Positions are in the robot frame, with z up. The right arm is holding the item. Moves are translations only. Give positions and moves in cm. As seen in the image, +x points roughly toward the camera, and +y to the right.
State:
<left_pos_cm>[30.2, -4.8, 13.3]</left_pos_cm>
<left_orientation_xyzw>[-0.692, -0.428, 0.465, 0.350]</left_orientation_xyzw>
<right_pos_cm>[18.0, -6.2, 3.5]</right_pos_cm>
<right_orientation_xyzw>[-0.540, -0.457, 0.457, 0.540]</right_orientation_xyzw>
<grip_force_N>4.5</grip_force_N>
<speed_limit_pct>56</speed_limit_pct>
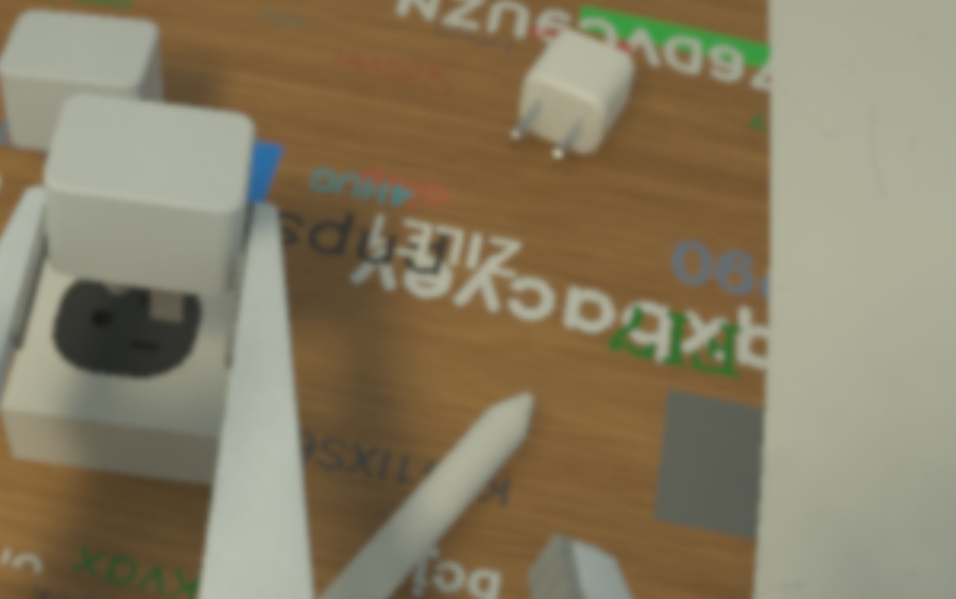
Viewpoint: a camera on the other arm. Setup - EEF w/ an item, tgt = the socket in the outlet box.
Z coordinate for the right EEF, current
3.5 cm
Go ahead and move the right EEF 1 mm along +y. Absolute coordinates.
[18.0, -6.1, 3.5]
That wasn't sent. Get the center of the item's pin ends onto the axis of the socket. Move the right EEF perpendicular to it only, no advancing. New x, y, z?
[17.1, -6.8, 3.5]
